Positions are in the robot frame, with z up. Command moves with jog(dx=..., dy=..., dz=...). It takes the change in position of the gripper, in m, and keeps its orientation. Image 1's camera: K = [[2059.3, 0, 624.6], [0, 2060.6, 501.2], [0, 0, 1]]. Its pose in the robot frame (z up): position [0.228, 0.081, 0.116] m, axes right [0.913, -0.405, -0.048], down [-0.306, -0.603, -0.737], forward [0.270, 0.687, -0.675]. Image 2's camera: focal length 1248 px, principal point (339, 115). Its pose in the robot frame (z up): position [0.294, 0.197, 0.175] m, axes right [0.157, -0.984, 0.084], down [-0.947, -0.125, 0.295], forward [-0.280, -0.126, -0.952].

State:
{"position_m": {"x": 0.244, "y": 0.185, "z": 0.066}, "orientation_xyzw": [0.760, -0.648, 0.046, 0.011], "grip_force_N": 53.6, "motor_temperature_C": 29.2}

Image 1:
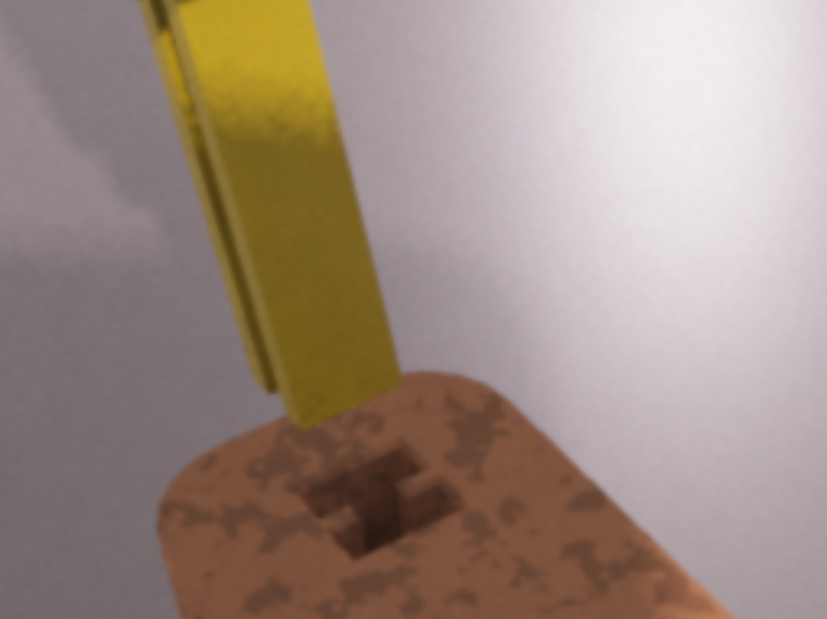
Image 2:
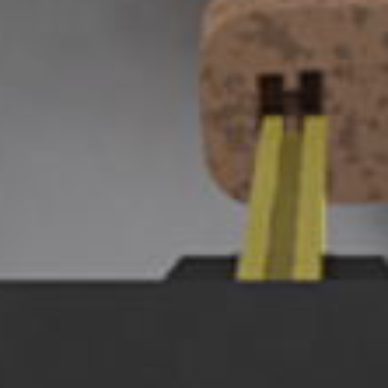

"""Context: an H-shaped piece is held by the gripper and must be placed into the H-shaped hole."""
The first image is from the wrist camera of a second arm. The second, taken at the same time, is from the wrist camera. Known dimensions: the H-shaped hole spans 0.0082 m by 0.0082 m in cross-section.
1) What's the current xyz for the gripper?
{"x": 0.244, "y": 0.185, "z": 0.066}
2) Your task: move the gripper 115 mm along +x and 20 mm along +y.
jog(dx=0.115, dy=0.020, dz=0.000)
